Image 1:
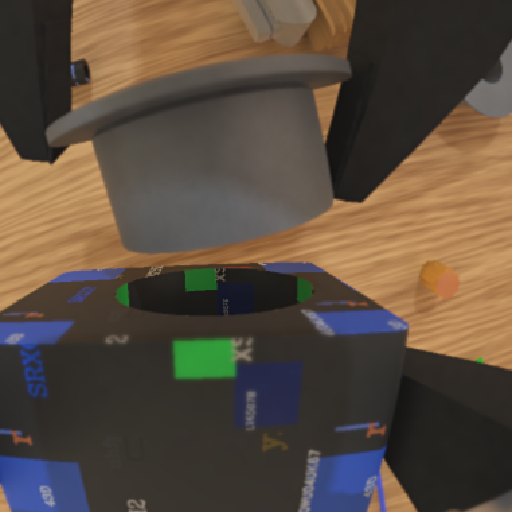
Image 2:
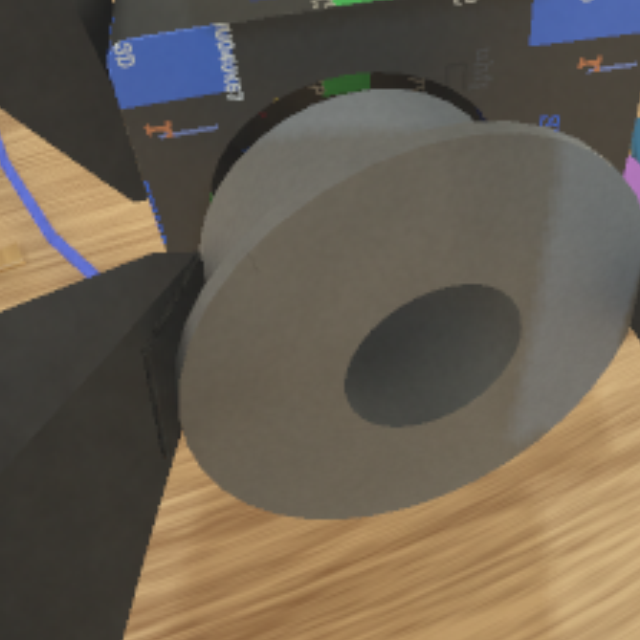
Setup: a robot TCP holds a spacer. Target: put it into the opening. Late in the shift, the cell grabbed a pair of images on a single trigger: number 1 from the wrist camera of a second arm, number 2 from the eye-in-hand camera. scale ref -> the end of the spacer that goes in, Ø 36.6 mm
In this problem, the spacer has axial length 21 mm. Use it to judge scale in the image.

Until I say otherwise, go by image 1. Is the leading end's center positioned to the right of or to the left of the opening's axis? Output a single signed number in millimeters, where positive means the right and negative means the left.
+2.5

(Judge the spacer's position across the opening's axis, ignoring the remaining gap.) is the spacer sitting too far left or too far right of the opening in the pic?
too far right

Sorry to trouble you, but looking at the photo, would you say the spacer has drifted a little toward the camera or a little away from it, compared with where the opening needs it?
toward

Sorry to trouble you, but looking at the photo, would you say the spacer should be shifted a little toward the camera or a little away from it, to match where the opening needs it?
away

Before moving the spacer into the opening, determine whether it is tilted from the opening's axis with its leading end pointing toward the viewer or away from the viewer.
away

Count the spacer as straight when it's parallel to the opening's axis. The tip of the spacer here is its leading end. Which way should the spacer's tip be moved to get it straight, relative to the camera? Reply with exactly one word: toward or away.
toward
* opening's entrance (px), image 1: (214, 286)
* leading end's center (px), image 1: (226, 215)
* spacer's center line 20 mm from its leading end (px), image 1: (198, 100)
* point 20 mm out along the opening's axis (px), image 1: (210, 182)
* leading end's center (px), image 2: (358, 234)
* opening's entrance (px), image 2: (358, 192)
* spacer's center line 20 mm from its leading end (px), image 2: (432, 353)
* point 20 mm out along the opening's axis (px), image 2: (389, 312)
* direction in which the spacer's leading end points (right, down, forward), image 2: [-0.39, -0.52, 0.76]
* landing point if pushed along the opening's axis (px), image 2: (338, 152)
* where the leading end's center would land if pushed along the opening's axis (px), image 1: (228, 295)

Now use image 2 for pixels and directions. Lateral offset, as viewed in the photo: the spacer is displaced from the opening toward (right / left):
Left

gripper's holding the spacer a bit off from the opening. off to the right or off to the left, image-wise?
to the left

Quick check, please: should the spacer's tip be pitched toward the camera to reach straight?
Yes
